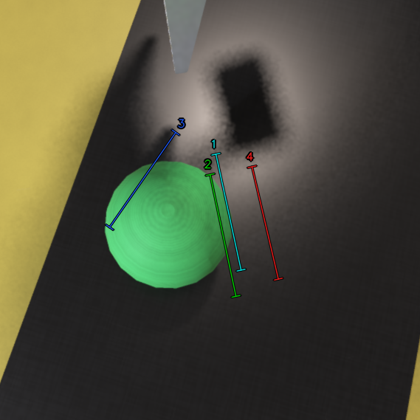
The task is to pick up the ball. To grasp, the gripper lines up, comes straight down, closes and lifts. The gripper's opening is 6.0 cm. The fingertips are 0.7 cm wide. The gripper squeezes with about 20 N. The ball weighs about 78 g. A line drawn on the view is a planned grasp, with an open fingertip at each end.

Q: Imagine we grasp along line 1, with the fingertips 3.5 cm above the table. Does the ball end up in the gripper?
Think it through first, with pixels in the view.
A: Open fingertips: (215, 154) and (241, 270)
Way in: clear.
The fingers overlap it by 1.2 cm from their tips.
They meet a corner or a slope.
That's too steep for friction to hold.
Answer: No
